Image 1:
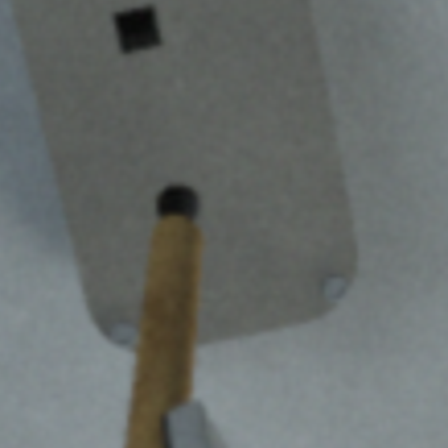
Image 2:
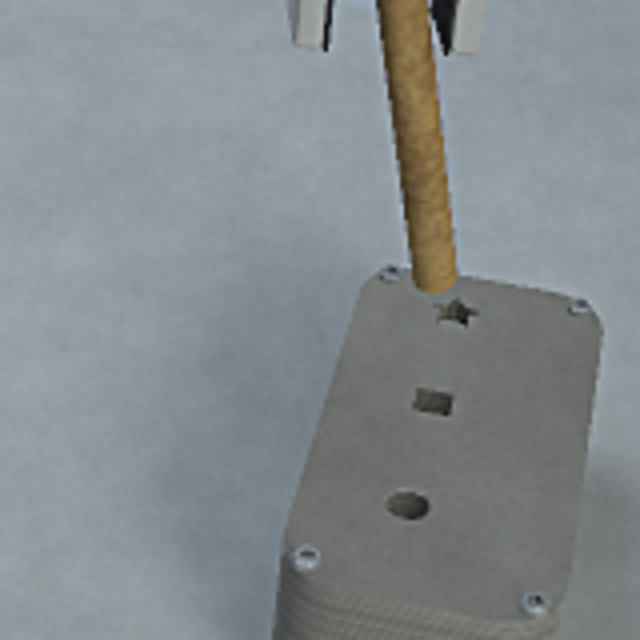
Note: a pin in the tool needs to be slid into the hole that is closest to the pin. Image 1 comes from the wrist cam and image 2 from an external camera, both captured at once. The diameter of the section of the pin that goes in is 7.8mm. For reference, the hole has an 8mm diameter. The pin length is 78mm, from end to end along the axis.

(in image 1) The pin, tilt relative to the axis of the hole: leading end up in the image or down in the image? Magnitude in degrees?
up, 18°
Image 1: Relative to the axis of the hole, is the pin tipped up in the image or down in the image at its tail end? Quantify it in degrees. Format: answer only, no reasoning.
down, 18°
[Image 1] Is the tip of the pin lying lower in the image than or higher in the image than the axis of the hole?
higher
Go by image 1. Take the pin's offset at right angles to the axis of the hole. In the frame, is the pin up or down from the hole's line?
It's up from the line in the frame.
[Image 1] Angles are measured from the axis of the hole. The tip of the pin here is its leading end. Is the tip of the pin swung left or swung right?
It's swung right.
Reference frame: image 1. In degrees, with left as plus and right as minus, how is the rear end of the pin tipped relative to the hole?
+6°
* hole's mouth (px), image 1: [177, 205]
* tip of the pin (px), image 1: [177, 238]
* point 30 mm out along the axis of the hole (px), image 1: [188, 246]
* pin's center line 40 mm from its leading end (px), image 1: [160, 404]
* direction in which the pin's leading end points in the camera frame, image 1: [0.11, -0.67, 0.73]
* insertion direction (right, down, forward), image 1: [0.01, -0.42, 0.91]
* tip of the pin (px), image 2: [435, 276]
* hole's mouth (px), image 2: [408, 503]
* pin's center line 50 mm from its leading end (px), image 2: [408, 55]
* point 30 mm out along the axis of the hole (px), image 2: [428, 371]
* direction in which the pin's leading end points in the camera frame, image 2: [0.15, 0.64, 0.75]
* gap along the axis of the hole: 45.7 mm
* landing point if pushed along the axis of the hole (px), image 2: [404, 483]
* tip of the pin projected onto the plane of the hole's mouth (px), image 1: [162, 177]
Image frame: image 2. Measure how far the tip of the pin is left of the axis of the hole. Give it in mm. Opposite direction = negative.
1.3
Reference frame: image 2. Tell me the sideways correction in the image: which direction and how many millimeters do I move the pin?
Right, 1.3 mm
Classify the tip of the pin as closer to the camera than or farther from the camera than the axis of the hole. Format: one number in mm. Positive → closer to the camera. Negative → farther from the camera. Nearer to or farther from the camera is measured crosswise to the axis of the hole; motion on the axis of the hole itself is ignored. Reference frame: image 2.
-5.7
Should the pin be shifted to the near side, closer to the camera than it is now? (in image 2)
Yes
